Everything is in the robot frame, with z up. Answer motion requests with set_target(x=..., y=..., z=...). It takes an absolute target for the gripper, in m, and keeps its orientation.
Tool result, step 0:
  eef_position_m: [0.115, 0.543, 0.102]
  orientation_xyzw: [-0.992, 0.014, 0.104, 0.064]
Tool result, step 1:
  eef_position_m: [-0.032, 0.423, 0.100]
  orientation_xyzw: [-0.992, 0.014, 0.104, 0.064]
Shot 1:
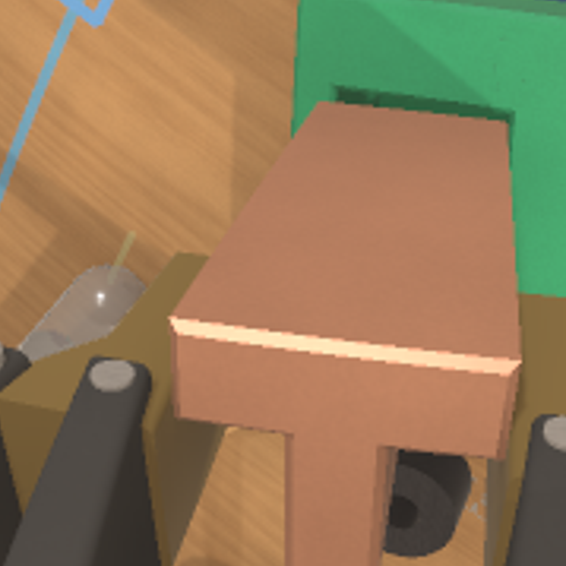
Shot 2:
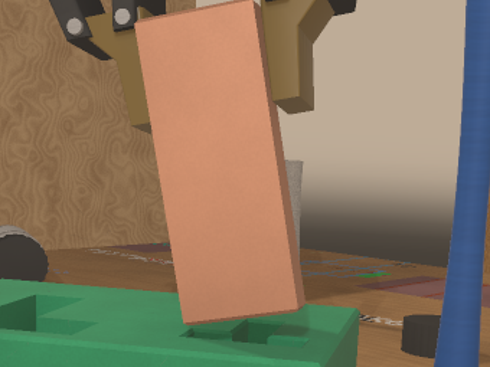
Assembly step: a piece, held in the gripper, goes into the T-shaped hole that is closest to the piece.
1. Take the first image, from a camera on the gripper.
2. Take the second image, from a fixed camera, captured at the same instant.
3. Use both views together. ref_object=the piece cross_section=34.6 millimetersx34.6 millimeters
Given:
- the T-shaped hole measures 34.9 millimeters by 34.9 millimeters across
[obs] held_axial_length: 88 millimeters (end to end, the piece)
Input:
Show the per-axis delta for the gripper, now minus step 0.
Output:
[-0.147, -0.120, -0.002]
